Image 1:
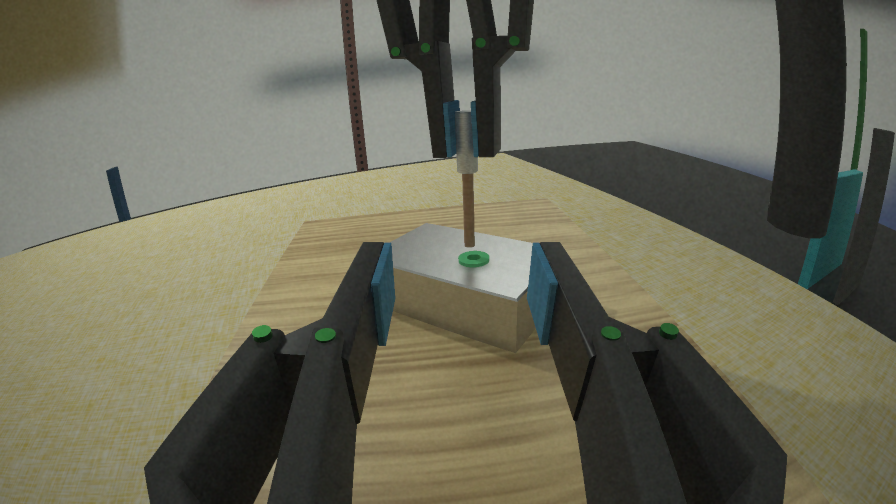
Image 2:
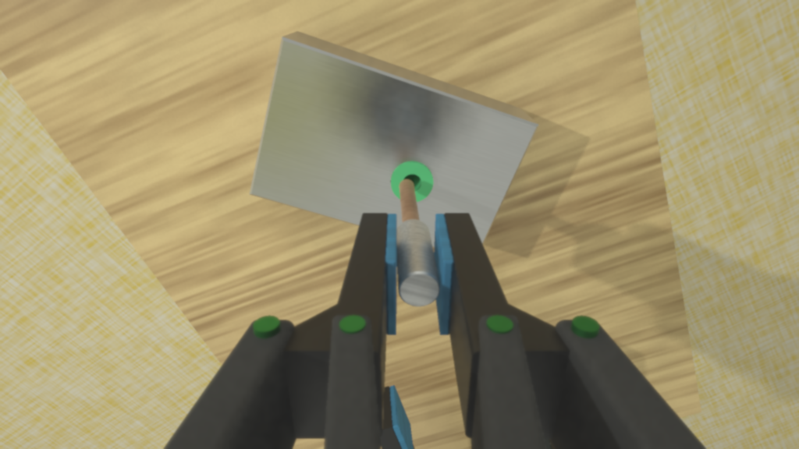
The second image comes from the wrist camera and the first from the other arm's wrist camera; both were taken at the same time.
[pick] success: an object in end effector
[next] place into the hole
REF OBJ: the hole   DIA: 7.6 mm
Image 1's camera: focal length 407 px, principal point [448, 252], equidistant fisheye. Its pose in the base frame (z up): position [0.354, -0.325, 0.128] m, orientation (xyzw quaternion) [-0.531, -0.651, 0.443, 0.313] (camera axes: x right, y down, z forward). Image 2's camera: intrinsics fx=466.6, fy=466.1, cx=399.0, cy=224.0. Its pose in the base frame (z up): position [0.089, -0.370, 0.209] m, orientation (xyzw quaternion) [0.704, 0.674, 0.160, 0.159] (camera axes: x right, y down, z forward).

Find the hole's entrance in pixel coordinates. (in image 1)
[473, 257]
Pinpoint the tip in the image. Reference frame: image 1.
[469, 245]
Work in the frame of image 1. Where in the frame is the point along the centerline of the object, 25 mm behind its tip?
[468, 201]
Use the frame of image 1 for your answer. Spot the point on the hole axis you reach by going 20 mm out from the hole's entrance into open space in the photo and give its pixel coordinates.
[472, 222]
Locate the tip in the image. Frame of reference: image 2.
[406, 186]
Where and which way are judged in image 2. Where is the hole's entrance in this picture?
[412, 183]
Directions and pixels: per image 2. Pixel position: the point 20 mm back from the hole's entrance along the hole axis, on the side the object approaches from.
[414, 202]
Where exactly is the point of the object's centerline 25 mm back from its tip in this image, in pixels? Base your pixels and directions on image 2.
[409, 212]
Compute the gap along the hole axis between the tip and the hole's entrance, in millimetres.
6.3
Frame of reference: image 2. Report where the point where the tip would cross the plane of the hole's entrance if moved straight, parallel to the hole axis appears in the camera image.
[406, 180]
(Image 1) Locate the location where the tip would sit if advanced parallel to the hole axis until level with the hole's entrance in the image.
[470, 256]
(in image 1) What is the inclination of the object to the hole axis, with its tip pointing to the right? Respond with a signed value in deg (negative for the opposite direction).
-1
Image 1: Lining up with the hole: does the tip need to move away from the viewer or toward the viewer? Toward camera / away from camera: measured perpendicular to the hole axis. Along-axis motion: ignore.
Toward
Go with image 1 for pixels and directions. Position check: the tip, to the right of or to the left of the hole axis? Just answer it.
Left
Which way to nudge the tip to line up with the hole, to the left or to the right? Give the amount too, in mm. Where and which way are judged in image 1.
2.0 mm right
